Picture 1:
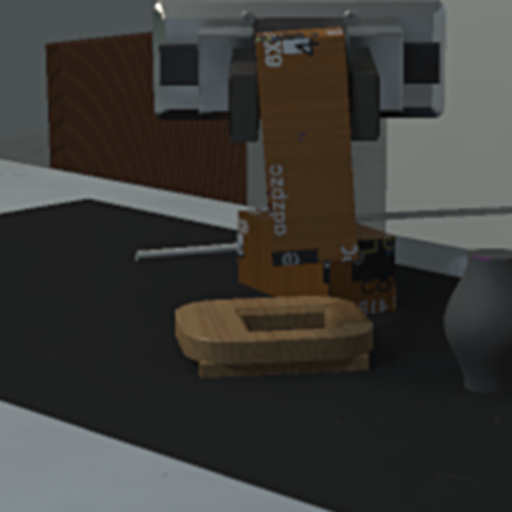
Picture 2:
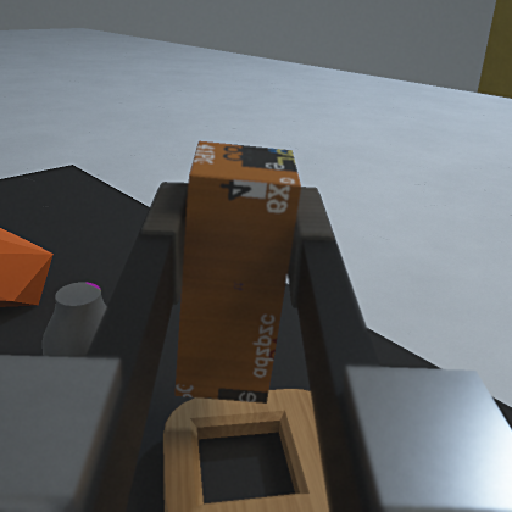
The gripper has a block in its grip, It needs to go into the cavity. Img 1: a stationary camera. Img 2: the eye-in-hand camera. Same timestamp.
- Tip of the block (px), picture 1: (314, 255)
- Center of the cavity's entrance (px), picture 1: (289, 317)
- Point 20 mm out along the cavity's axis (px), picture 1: (289, 252)
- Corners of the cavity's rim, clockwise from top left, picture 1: (240, 309), (324, 305), (340, 326), (252, 330)
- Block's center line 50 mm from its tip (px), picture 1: (302, 85)
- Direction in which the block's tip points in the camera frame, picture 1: [0.08, 0.96, 0.28]
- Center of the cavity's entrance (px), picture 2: (245, 453)
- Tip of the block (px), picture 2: (222, 368)
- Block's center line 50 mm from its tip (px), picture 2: (239, 215)
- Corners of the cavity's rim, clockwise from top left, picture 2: (196, 422), (280, 415), (300, 488), (203, 498)
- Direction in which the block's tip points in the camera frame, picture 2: [-0.10, 0.91, 0.41]
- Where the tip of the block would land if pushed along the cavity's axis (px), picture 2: (221, 424)
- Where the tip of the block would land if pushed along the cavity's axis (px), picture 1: (314, 326)
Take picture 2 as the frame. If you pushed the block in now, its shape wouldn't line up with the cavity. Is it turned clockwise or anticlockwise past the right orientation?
It's turned clockwise past it.
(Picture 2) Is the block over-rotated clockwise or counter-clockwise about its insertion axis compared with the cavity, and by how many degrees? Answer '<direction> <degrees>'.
clockwise 9
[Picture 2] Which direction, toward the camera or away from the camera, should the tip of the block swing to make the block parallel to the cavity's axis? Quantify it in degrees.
Toward, 1°
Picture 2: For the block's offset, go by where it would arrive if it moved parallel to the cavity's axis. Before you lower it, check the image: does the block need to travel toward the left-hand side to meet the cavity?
No
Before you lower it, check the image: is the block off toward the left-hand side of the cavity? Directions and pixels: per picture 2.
Yes
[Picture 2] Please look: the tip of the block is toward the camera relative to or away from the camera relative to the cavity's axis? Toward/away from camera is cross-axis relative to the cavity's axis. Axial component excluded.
Away
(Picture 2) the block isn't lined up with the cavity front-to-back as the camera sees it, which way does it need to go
forward, toward the camera
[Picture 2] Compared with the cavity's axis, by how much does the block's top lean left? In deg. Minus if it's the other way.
-4
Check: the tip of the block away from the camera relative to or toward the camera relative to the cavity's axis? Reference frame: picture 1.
Toward
